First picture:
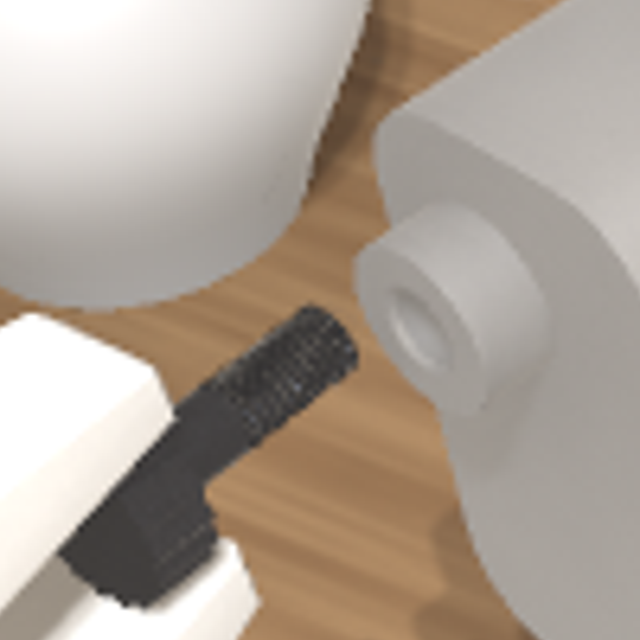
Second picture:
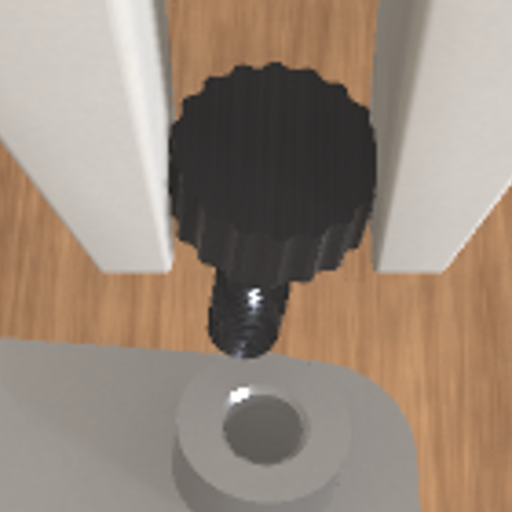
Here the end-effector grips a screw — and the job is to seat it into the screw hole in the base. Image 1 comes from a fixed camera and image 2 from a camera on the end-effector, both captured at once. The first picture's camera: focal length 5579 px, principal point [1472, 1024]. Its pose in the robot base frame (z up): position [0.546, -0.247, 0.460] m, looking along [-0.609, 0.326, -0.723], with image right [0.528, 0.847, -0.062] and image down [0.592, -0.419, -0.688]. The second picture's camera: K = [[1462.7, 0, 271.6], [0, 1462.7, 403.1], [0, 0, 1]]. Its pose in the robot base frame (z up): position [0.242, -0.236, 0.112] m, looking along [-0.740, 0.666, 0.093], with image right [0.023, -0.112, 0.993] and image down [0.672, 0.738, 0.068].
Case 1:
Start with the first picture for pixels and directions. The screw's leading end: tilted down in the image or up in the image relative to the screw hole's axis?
Up
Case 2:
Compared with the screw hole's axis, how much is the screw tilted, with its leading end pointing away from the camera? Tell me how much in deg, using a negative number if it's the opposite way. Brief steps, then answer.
Leading end at [330, 336]
30 mm back along its center line: [105, 510]
If it were straight, that would be at [86, 499]
The difference has a component of 7.5 px towards the camera
At about 3.88 px/mm, that's 7.5 / 3.88 = 1.9 mm
Its tail end leans asin(1.9 / 30) = 4° that way, so its leading end points away from the camera
Answer: 4
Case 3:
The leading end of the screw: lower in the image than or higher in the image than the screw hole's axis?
Higher
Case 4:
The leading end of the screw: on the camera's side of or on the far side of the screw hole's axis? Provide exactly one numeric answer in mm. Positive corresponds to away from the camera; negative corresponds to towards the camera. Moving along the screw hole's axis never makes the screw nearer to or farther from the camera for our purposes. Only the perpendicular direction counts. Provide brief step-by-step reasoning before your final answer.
The first picture: leading end at [330, 336], screw hole at [419, 331]
The second picture: leading end at [243, 328], screw hole at [263, 424]
Let g be the gap along the axis, d the offset away from the first picture's camera, and s the offset downward in the first picture
s ≈ -4.2 mm
In the first picture it looks 7.4 mm out along the axis: 0.91 g + 0.42 d = 7.4
In the second picture it looks -4.3 mm across the axis (right is positive): -0.79 d - 0.62 s = -4.3
Solving: g = 4.1 mm, d = 8.7 mm
Answer: 8.7
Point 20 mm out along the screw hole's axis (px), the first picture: [259, 439]
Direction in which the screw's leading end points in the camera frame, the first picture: [0.60, -0.61, 0.52]
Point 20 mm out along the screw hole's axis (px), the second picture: [287, 318]
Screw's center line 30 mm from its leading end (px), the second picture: [274, 165]
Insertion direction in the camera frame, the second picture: [-0.11, 0.52, 0.85]
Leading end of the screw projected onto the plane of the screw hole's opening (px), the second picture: [239, 349]
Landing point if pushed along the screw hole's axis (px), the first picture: [362, 315]
